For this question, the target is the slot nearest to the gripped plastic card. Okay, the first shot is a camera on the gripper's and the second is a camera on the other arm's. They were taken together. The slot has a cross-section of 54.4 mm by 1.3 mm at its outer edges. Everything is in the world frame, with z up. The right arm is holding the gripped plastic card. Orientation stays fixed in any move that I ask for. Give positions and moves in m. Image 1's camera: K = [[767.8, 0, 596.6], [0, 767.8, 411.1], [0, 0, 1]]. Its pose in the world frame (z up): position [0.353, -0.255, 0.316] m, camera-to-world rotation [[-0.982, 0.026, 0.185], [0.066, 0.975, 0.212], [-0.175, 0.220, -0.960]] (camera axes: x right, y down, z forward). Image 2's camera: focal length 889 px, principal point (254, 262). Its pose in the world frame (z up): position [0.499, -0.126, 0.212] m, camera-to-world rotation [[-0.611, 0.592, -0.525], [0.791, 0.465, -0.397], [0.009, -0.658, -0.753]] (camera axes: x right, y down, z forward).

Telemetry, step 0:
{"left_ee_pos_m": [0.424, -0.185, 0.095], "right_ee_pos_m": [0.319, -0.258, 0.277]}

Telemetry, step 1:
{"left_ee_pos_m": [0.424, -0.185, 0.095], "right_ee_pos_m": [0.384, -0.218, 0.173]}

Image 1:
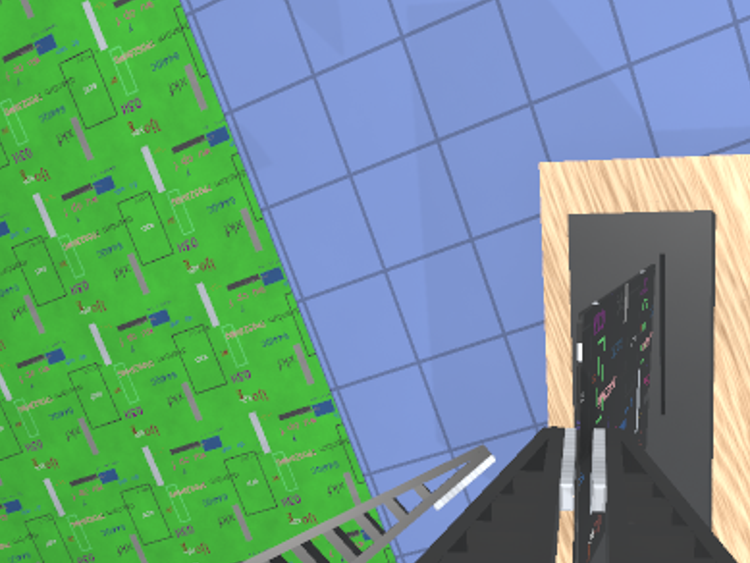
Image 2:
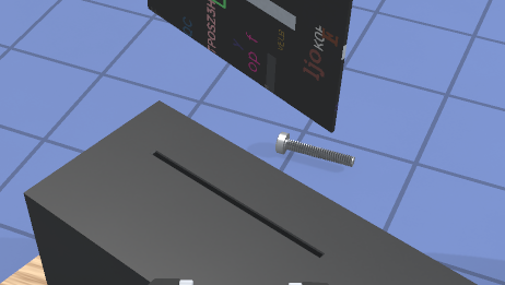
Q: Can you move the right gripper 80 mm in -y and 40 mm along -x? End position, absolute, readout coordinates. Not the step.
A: [0.344, -0.298, 0.173]
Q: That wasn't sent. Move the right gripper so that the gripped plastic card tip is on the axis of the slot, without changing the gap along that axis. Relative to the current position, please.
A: [0.000, -0.001, 0.000]
